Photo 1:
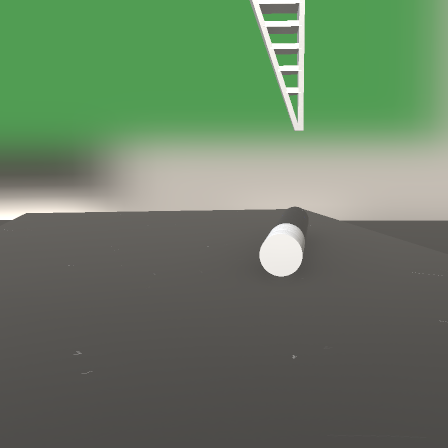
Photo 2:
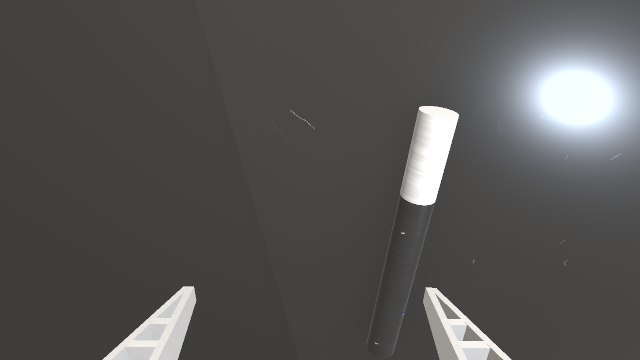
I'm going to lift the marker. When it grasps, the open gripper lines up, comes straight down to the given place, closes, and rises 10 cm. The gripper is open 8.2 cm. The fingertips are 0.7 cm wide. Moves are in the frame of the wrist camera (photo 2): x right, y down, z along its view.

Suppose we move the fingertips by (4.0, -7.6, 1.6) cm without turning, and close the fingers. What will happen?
The fingers miss it, and close on air.
